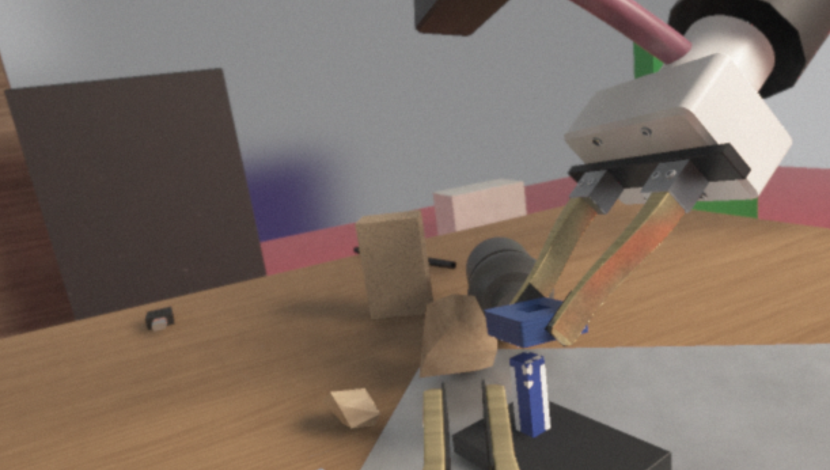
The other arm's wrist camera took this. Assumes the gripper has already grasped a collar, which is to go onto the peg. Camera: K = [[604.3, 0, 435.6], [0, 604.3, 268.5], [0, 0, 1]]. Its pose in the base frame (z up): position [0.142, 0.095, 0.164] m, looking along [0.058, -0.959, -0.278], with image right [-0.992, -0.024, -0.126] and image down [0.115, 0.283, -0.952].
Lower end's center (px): (536, 333)
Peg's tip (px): (526, 357)
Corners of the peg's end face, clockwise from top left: (508, 358), (526, 350), (544, 356), (526, 365)
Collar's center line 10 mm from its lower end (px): (533, 311)
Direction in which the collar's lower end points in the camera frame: [0.13, 0.98, 0.13]
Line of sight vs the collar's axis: 76 deg
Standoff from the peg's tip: 11.7 mm
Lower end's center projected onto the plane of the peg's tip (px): (538, 357)
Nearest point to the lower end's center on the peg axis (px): (524, 333)
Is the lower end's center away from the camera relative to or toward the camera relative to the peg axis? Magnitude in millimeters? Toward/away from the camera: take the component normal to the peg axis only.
Toward, 1.2 mm
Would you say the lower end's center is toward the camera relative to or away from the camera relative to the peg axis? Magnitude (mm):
Toward, 1.2 mm
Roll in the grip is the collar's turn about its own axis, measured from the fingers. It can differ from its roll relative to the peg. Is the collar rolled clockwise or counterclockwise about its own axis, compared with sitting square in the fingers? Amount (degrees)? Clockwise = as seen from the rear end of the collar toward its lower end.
0 deg
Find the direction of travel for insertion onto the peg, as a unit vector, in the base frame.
[0.00, 0.00, -1.00]
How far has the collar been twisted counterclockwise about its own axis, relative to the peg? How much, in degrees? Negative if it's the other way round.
-14
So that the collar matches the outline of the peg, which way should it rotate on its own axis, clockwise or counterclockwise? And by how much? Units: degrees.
Counterclockwise, 14 deg
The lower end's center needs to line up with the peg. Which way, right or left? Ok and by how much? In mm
Left, 5.3 mm
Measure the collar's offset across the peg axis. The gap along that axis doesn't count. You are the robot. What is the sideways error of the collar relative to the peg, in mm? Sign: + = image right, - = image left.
+5.3 mm
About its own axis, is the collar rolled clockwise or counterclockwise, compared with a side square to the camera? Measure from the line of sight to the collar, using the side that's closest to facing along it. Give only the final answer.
Counterclockwise
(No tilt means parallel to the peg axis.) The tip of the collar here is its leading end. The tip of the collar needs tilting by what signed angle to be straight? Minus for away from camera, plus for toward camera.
-9°
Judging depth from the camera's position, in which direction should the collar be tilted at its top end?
Toward the camera's position
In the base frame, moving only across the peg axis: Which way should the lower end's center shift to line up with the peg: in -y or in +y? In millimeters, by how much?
-y, 1.7 mm
